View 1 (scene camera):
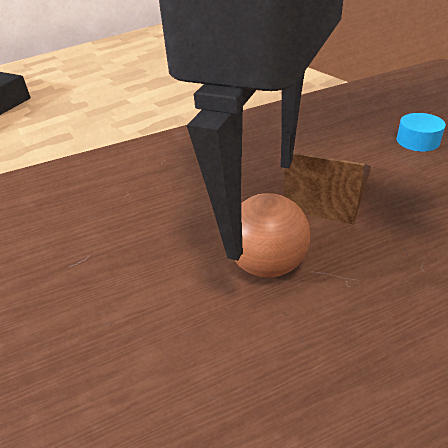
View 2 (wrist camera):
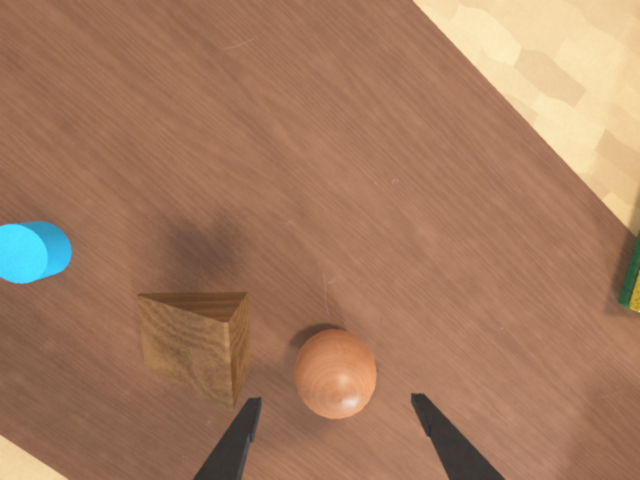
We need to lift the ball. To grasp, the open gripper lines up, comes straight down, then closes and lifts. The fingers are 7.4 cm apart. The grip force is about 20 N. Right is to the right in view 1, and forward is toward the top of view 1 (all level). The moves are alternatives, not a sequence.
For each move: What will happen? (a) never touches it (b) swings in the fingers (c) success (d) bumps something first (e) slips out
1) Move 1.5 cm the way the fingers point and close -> c
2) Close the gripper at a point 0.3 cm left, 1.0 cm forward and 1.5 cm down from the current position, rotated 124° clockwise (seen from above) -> c
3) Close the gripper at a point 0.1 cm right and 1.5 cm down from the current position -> c
